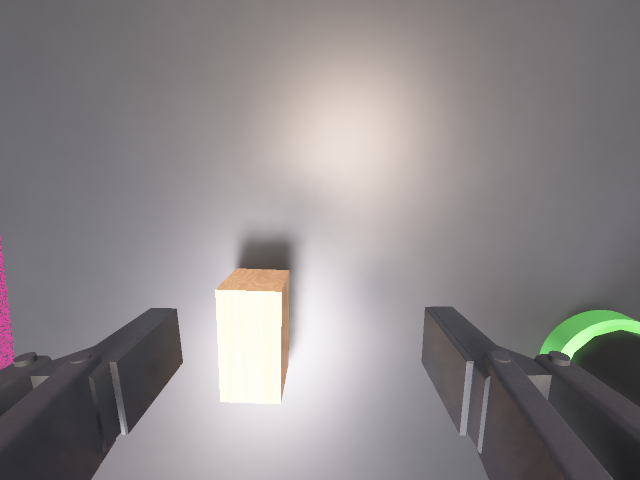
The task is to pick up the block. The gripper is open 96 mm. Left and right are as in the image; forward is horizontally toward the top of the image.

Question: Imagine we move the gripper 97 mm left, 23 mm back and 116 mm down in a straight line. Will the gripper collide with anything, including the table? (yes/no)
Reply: yes
